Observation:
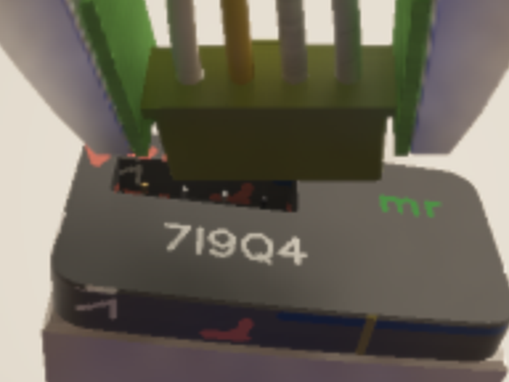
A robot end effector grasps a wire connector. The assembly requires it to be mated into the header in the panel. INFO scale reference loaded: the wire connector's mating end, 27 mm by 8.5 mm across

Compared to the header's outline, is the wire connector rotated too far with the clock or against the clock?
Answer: with
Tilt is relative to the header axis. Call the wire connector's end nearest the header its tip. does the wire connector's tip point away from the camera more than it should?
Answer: yes
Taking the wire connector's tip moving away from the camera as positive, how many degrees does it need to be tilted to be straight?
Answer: -23°
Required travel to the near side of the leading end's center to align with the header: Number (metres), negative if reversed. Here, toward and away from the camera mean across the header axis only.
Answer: -0.008
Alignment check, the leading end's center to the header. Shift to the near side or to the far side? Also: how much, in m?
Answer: far side, 0.008 m
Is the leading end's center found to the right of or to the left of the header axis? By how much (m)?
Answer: right, 0.009 m
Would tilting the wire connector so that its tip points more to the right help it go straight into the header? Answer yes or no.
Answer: no
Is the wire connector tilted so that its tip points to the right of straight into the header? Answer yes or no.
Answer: yes
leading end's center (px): [277, 154]
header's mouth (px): [205, 183]
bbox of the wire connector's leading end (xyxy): [172, 127, 382, 182]
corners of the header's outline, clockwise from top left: [117, 154], [296, 175], [299, 213], [108, 191]
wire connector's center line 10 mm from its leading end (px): [272, 108]
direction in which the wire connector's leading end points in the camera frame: [0.00, 0.49, 0.87]
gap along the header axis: 0.013 m
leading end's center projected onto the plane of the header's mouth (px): [262, 228]
